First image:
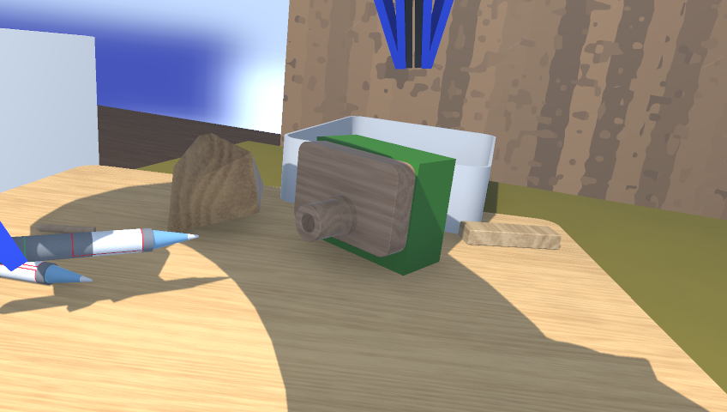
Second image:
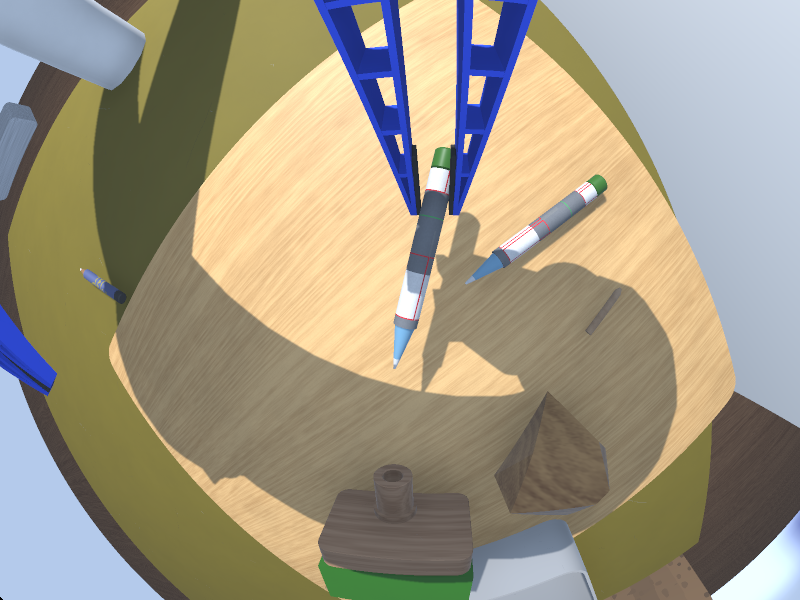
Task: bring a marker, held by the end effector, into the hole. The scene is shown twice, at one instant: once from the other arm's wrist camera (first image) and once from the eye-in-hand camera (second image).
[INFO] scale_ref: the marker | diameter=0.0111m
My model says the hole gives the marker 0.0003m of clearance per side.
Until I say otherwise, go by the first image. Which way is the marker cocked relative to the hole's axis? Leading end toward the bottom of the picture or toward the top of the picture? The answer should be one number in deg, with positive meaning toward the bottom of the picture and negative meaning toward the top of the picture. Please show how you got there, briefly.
Leading end at (198, 236)
50 mm back along its center line: (84, 244)
If it were straight, that would be at (92, 257)
The difference has a component of 14.9 px toward the top of the picture
At about 2.3 px/mm, that's 14.9 / 2.3 = 6.5 mm
Its rear end leans asin(6.5 / 50) = 7° that way, so its leading end points toward the bottom of the picture
Answer: +7
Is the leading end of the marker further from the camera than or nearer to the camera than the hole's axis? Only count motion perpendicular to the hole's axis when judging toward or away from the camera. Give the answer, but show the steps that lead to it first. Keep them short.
The first image: leading end at (198, 236), hole at (307, 223)
The second image: leading end at (394, 368), hole at (392, 475)
Let g be the gap along the axis, d the offset away from the first image's camera, and s the offset downward in the first image
s ≈ -5.4 mm
In the first image it looks 53.9 mm out along the axis: 0.76 g + 0.65 d + 0.01 s = 53.9
In the second image it looks 4.3 mm across the axis (right is positive): 0.97 d - 0.25 s = 4.3
Solving: g = 68.4 mm, d = 3.0 mm
Answer: Further
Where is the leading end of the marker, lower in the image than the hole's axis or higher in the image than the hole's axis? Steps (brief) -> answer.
Leading end at (198, 236), hole at (307, 223)
Gap along the axis ≈ 68.7 mm
Pushed straight in, it lands at (302, 215)
Its miss has a component of 9.1 px toward the top of the picture
Scale that way ≈ 1.68 px/mm
Offset = 9.1 / 1.68 = 5.4 mm
Answer: Higher
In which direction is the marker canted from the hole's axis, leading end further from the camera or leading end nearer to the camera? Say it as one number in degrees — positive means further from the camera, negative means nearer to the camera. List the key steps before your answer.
If it were straight, the marker would be seen about 61° from end-on
It's seen about 75° from end-on
Its rear end leans 75 - 61 = 14° further from the camera, so its leading end points nearer to the camera
Answer: -14
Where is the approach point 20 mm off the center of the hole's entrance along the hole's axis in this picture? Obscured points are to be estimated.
(280, 229)
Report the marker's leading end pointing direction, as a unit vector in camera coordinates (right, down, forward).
[0.84, -0.04, 0.54]
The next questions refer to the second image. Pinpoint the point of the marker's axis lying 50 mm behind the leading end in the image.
(419, 265)
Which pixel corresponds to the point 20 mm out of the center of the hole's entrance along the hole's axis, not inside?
(390, 447)
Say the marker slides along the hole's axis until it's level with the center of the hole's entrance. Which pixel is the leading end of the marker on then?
(400, 479)
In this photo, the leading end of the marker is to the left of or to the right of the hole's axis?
Right
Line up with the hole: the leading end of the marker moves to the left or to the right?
Left
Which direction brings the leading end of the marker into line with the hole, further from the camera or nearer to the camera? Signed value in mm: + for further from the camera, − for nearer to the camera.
+4.4
